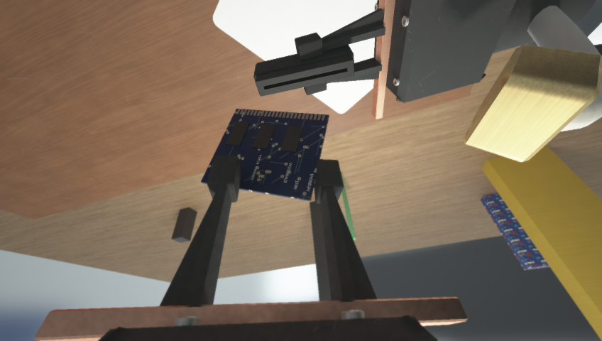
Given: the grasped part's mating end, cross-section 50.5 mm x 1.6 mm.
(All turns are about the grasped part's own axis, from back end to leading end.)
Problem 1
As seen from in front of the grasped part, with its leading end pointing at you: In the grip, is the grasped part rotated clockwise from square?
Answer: yes
